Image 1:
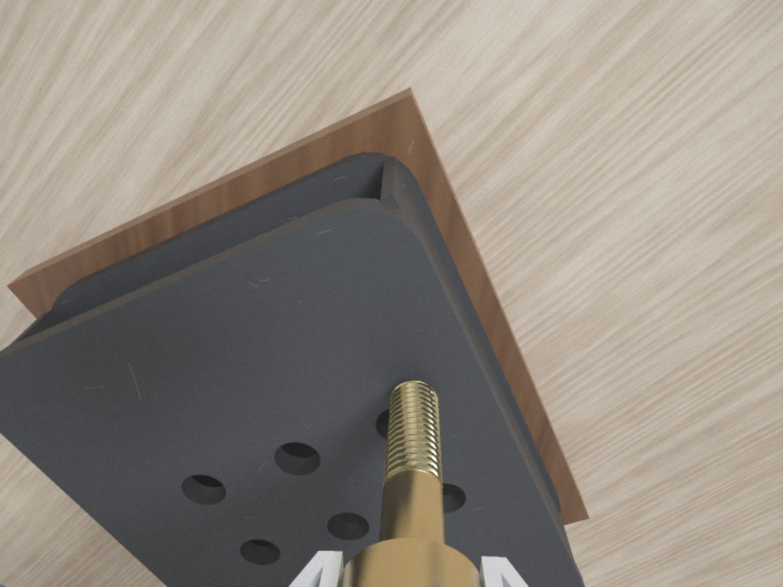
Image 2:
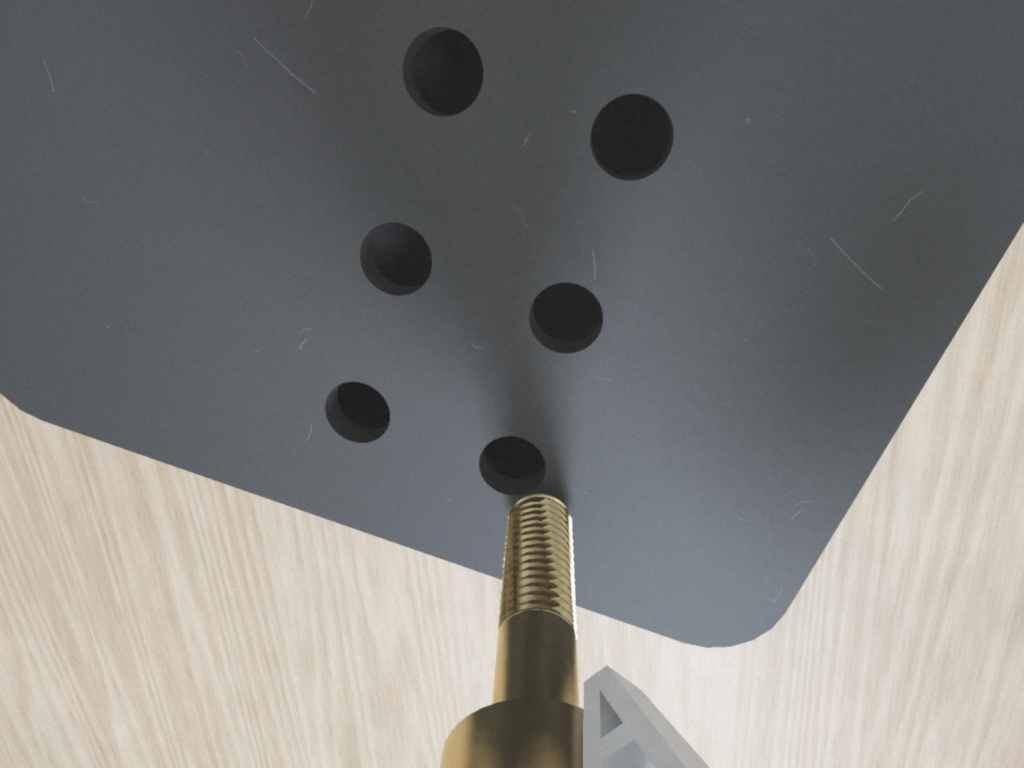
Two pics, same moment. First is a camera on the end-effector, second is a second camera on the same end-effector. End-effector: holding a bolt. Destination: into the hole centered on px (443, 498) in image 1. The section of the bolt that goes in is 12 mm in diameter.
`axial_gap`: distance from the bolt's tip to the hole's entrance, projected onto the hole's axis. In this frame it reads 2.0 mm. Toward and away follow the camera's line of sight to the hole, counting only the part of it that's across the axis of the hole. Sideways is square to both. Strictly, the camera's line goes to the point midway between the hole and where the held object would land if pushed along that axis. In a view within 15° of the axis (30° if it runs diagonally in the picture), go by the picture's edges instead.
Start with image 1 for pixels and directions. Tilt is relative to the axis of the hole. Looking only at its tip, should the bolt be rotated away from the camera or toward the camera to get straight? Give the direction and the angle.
Toward the camera, 5°
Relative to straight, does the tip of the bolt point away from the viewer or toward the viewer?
away
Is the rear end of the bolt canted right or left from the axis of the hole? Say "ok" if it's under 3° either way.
ok
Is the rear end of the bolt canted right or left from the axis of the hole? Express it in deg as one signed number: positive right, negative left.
-1
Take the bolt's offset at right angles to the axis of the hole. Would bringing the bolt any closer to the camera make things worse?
Yes
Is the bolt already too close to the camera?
Yes
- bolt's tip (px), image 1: [414, 399]
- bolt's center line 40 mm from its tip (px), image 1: [412, 531]
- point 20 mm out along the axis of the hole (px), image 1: [449, 564]
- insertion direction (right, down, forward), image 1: [0.02, -0.50, 0.87]
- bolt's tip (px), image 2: [539, 518]
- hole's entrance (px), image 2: [357, 412]
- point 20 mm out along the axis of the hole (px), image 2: [316, 464]
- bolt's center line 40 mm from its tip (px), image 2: [535, 690]
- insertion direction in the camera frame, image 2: [0.13, -0.38, 0.92]
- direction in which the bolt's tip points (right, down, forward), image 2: [0.04, -0.42, 0.91]
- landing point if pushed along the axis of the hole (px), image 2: [540, 512]
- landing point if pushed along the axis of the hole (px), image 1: [413, 394]
